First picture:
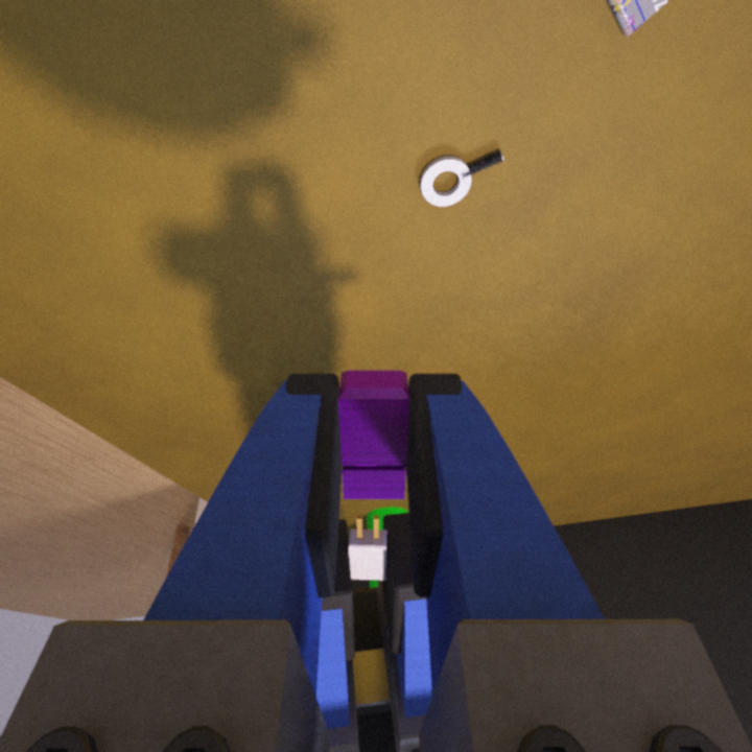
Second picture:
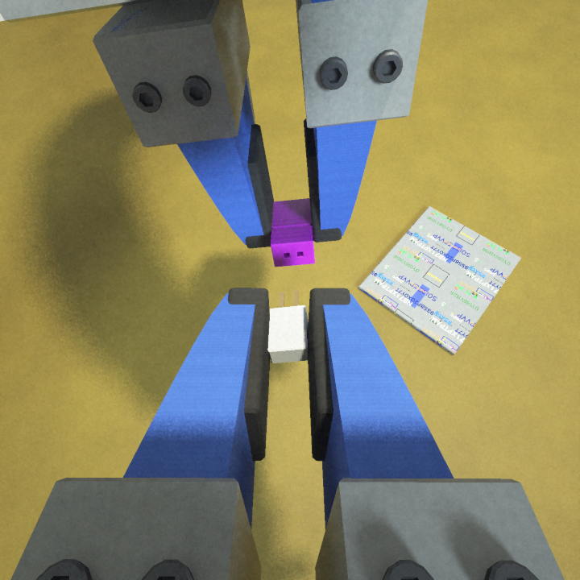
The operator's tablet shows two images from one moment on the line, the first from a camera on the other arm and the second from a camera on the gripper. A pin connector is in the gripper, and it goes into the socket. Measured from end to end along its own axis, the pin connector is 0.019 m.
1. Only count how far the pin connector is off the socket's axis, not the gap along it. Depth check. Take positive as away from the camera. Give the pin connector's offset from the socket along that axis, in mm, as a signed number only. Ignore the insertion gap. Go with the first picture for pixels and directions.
+2.4
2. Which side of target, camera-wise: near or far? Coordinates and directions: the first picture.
Far.
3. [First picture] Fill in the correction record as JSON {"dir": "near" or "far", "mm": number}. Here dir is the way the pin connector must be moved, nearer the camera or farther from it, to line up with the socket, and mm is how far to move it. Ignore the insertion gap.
{"dir": "near", "mm": 2.4}
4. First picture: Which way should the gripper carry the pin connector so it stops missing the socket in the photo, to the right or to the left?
It should carry it to the right.
